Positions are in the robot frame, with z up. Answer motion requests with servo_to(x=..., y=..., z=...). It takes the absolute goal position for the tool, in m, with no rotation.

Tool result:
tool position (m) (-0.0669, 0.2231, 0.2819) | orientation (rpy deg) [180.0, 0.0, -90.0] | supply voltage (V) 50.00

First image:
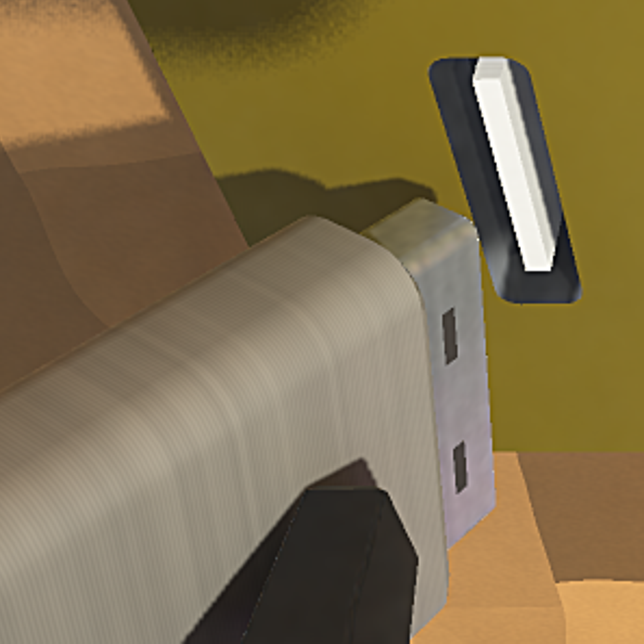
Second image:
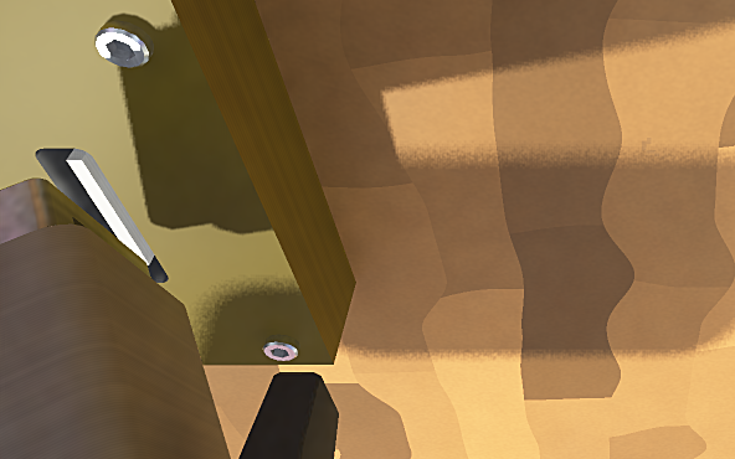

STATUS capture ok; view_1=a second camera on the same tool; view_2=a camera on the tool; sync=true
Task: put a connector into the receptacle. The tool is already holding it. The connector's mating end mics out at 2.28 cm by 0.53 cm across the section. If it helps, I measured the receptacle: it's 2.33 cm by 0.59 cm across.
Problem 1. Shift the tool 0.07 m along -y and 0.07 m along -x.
servo_to(x=-0.1369, y=0.1531, z=0.2819)
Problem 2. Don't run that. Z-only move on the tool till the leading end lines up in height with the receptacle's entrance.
servo_to(x=-0.0669, y=0.2231, z=0.2745)
